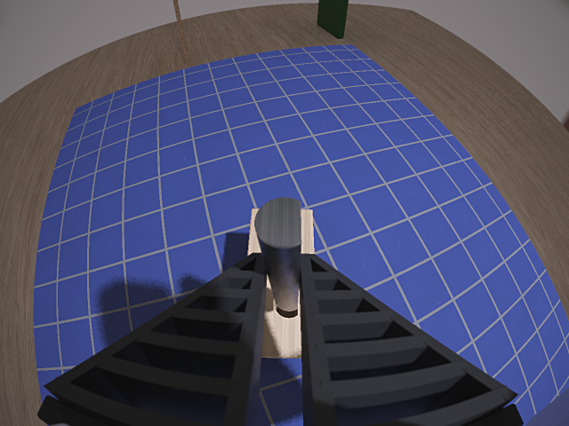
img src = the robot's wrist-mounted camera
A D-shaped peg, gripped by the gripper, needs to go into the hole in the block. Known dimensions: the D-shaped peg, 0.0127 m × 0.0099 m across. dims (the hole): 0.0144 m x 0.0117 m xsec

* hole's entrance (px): (288, 304)
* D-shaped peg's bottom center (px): (289, 297)
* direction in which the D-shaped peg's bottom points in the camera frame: [0.03, 0.55, 0.83]

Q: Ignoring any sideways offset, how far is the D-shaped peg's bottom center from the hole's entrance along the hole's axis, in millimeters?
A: Unclear from nearly end-on: about 14 to 29 mm. A side view would settle it.
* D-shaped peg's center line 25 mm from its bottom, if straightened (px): (291, 280)
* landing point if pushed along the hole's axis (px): (287, 307)

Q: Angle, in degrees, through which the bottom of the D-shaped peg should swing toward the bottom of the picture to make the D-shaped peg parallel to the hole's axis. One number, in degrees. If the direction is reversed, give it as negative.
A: -1

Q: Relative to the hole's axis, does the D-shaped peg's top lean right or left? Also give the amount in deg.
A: left, 2°

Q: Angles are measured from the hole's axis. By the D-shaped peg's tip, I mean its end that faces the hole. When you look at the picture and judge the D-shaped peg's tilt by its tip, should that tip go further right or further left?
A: The tip should go further left.

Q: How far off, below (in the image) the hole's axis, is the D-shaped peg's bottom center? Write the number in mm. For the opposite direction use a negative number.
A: 2

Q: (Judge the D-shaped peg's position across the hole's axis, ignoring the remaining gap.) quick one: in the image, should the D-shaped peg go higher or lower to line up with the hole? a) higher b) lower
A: a
